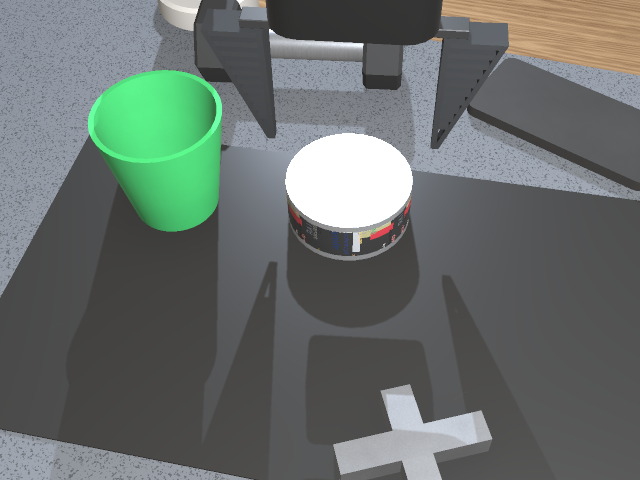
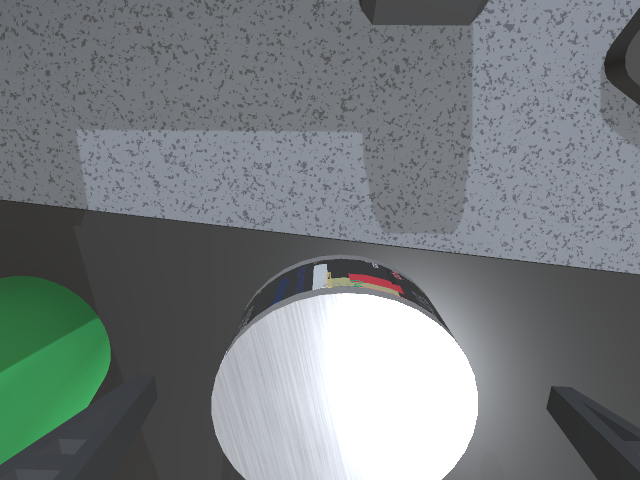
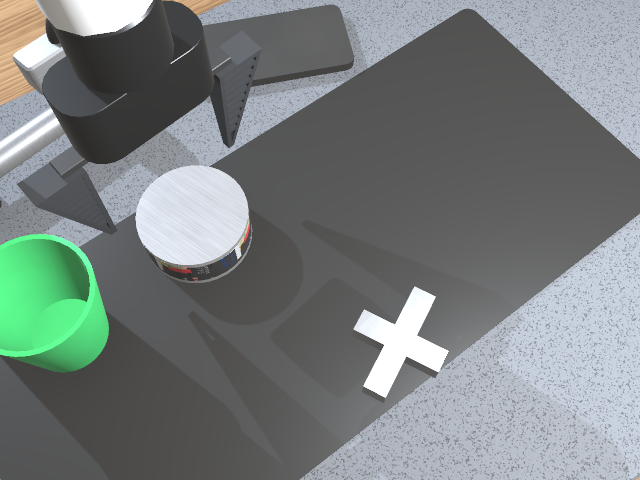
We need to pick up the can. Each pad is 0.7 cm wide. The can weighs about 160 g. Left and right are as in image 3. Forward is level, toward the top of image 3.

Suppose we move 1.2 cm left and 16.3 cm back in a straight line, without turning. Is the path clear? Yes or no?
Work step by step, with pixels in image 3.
Path of the gripper's tip: (171, 185) to (131, 404)
Height above the table: 5.0 cm to 5.0 cm
After 1.9 cm, a finger hits the cup at (79, 248).
Answer: No
